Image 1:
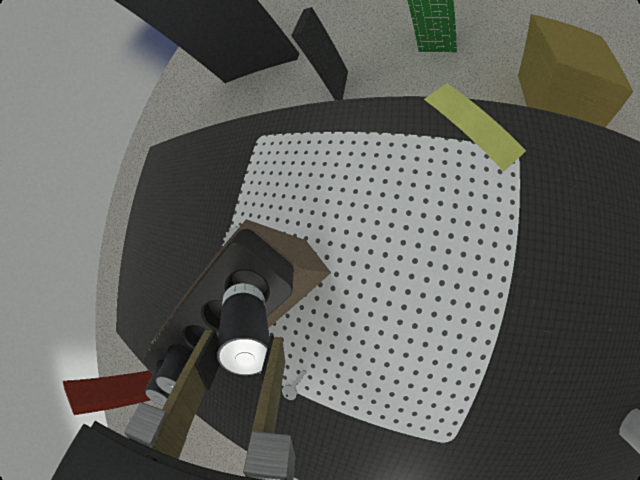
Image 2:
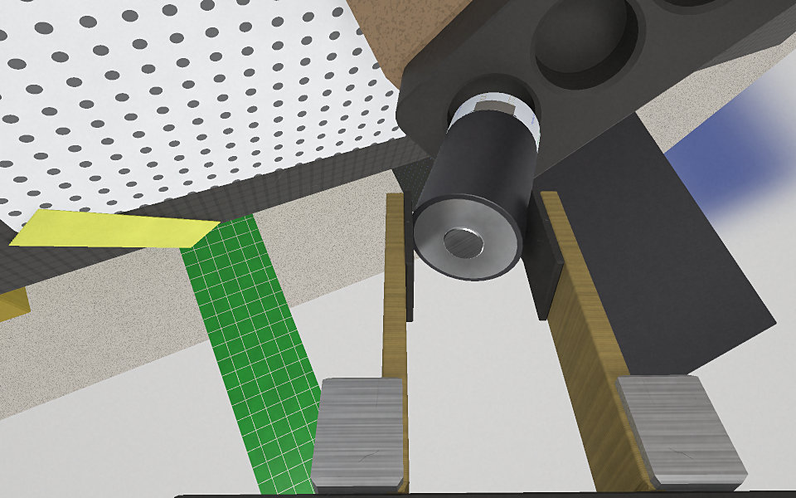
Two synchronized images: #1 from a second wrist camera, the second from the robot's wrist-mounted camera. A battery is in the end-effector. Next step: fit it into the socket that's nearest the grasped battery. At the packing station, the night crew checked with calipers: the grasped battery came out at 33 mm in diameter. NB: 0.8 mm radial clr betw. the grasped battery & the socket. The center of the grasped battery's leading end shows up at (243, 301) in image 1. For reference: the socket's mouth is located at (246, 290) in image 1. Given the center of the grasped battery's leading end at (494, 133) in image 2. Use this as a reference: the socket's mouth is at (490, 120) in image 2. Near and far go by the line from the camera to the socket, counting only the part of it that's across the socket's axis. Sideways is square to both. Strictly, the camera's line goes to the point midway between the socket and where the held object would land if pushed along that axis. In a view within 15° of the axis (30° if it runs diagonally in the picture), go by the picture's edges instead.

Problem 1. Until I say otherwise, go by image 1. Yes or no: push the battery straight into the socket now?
No. Tilt the battery's rear end 10.2 degrees left and 5.0 degrees farther from the camera, pivoting on its leading end. Move the battery 0.7 mm left and 1.9 mm closer to the camera. Then push it straight in.
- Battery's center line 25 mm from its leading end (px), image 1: (243, 321)
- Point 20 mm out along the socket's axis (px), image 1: (242, 303)
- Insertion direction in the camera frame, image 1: [-0.07, -0.35, 0.93]
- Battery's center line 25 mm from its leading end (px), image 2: (483, 171)
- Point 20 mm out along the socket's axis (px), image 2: (493, 147)
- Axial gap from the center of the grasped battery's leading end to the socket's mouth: 13.8 mm
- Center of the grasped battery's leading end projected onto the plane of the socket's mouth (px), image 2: (492, 115)
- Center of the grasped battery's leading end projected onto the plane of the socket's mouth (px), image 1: (247, 292)
